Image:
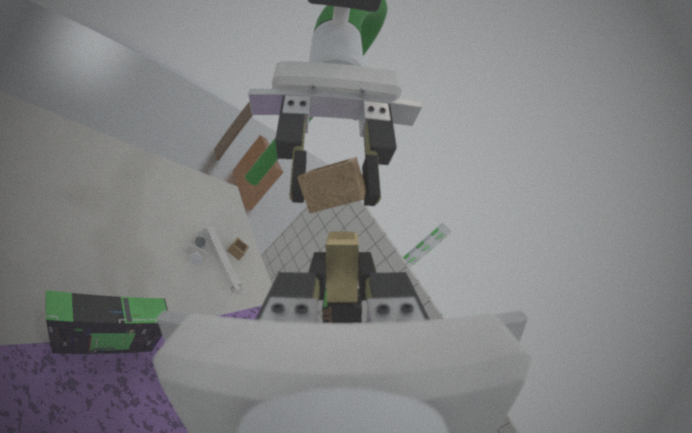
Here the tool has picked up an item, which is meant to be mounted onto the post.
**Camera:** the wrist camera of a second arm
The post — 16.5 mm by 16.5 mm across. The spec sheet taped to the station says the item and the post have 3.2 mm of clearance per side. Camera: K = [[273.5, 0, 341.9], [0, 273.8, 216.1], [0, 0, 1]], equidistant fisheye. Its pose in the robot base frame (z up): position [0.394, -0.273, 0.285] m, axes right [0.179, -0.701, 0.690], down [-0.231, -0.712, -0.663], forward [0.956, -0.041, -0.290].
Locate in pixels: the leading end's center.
[339, 200]
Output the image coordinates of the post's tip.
[342, 235]
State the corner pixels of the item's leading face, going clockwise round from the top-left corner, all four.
[319, 200], [366, 188], [364, 199], [308, 214]
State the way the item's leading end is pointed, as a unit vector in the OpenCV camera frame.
[0.28, 0.93, 0.25]
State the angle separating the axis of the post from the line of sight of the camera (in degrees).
70
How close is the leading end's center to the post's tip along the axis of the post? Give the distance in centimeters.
1.5 cm
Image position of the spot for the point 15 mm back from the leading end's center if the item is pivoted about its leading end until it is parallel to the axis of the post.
[339, 174]
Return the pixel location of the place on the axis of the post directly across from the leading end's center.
[342, 208]
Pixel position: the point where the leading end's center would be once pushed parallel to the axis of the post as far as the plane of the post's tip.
[339, 224]
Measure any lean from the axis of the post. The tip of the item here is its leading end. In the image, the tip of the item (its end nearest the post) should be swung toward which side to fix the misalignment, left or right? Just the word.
left
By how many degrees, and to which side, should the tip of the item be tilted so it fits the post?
16° to the left
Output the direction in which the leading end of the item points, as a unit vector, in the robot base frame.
[0.07, -0.87, -0.49]
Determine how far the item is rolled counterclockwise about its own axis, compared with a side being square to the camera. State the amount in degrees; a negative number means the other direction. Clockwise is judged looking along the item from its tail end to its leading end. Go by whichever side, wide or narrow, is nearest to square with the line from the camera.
-11
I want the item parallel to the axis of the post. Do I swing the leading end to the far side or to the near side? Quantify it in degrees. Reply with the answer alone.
1 degree to the far side
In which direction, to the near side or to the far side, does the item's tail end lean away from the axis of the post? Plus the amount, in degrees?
1 degree to the far side
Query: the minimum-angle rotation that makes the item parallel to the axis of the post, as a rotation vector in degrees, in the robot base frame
[16, 2, -1]
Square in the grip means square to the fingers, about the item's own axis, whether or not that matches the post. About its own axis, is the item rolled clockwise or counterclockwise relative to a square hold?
clockwise
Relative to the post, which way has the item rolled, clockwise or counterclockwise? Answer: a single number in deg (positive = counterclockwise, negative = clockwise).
-6
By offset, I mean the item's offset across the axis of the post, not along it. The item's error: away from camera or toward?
Away from the camera.
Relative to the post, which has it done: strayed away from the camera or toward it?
away
